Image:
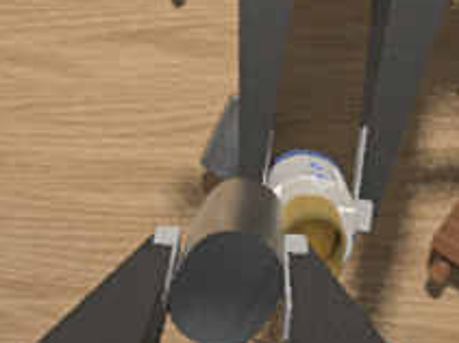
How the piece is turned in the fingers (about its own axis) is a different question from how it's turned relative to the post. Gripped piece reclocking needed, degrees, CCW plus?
+25°
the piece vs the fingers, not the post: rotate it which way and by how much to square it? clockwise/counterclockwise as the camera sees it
counterclockwise, 25°
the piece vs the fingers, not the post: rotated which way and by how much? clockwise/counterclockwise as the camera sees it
clockwise, 25°
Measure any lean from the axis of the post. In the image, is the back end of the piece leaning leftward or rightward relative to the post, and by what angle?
Leftward, 2°
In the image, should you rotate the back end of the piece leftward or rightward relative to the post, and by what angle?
Rightward, 2°
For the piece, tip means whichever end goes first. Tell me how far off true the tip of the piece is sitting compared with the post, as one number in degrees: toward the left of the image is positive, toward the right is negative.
-2°
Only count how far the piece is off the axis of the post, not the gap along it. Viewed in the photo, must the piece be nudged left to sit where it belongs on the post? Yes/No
No
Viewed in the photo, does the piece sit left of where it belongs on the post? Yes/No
Yes
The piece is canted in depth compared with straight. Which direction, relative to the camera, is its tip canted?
Toward the camera
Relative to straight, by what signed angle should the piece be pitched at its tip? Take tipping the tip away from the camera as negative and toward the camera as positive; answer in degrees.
-2°
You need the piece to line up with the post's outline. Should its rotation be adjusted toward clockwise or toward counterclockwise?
It should be adjusted toward counterclockwise.
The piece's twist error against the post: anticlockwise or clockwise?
The twist error is clockwise.
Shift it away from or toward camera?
Away
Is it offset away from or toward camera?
Toward
